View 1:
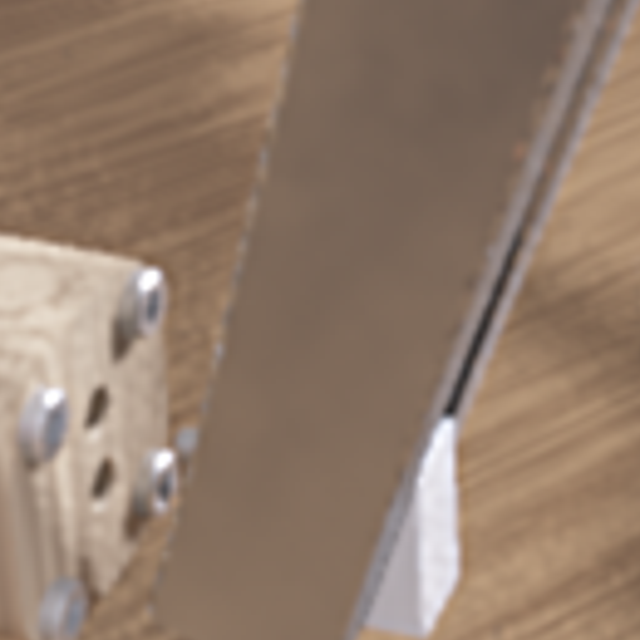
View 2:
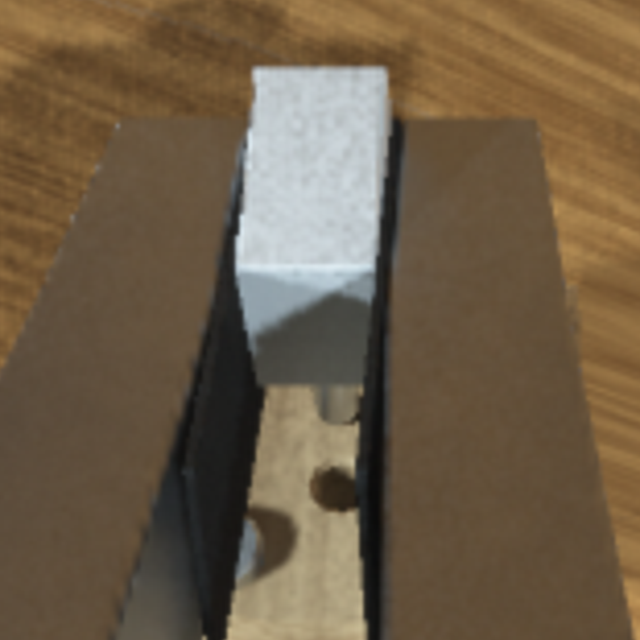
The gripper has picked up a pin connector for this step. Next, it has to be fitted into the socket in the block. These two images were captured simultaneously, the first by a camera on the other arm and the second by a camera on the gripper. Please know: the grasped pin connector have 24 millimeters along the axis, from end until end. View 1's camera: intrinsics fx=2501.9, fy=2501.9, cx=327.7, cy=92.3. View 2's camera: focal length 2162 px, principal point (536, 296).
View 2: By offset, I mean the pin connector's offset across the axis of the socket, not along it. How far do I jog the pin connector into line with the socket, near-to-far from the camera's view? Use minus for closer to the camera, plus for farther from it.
-1.6 mm

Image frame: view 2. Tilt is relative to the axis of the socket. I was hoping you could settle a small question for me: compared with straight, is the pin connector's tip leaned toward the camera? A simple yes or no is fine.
No
